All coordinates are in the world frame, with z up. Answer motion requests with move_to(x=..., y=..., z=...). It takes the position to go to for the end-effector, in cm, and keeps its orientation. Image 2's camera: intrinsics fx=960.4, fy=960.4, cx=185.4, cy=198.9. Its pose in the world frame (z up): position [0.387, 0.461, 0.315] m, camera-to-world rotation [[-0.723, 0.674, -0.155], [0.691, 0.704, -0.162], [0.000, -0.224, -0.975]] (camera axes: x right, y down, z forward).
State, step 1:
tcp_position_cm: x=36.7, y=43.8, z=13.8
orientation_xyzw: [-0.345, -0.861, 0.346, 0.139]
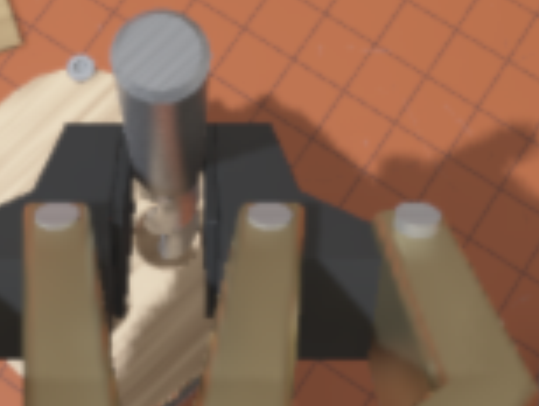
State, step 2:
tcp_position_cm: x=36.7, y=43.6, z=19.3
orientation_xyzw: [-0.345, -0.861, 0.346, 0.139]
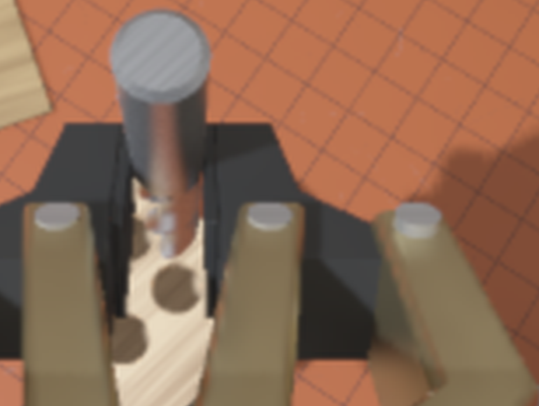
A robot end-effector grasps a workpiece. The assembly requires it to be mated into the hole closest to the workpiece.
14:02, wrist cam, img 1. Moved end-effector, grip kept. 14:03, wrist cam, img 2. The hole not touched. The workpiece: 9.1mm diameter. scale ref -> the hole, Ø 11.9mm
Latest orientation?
[-0.345, -0.861, 0.346, 0.139]
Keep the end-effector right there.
move_to(x=36.7, y=43.6, z=19.3)
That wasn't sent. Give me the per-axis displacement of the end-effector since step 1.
x=0.0, y=-0.2, z=5.5
